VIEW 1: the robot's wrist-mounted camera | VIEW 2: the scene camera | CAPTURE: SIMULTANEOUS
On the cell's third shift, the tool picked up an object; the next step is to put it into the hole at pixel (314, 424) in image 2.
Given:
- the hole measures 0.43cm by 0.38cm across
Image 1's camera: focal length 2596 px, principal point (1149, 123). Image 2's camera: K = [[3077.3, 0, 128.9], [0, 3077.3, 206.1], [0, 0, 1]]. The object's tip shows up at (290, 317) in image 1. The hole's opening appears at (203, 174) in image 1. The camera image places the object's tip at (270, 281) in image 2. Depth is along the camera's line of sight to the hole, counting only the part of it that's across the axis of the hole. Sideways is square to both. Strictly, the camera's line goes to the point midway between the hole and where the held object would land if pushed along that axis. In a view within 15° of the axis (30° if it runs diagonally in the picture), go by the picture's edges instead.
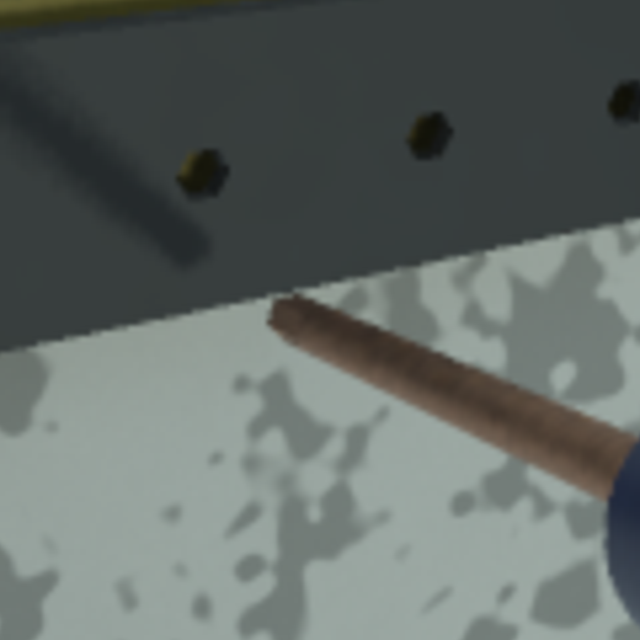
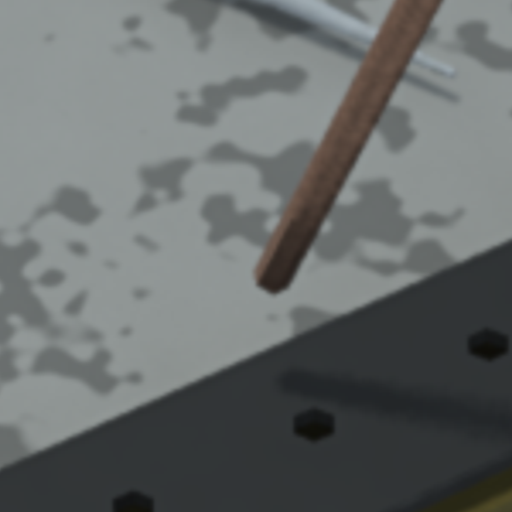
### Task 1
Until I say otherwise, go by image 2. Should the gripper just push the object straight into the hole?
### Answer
No. Swing the object's rear end 20.3° to the left and 4.6° away from the viewer, pivoting on its tip. Roll it 8.7° clockwise, as seen from its rear end. Move the object 3.6 mm to the right and 6.3 mm toward the viewer. Then slide it straight in.
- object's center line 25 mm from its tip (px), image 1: (381, 358)
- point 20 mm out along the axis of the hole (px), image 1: (345, 250)
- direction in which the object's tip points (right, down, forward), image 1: [-0.51, -0.04, 0.86]
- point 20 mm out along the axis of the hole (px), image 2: (310, 271)
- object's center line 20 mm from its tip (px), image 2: (345, 138)
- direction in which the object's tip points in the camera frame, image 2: [-0.29, 0.63, 0.72]
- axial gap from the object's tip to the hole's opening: 12.5 mm
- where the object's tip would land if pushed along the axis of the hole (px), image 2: (273, 374)
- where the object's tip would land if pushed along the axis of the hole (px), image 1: (205, 267)
